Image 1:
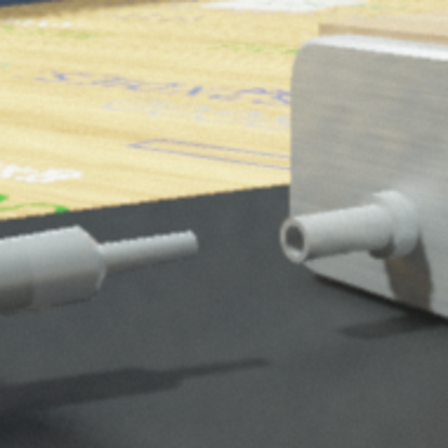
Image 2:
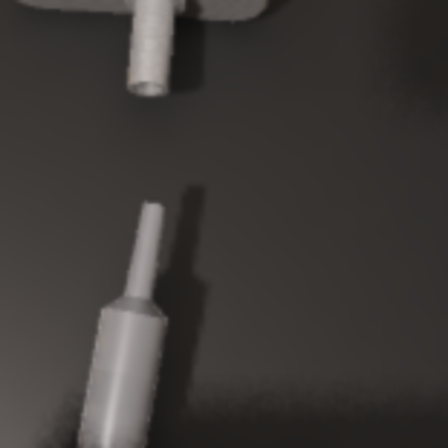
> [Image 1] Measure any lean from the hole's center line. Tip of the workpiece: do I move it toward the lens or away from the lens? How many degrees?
Away from the lens, 6°
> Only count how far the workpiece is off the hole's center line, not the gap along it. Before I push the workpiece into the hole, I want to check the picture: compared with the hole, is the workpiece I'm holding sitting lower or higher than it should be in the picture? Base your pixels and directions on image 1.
higher
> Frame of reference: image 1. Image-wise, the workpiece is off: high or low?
High
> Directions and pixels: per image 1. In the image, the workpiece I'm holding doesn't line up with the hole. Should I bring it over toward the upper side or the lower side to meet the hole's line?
lower
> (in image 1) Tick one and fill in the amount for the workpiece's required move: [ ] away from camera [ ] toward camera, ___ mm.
Away from camera, 3.7 mm
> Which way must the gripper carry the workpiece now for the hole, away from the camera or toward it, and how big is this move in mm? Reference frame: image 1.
Away from the camera, 3.7 mm.
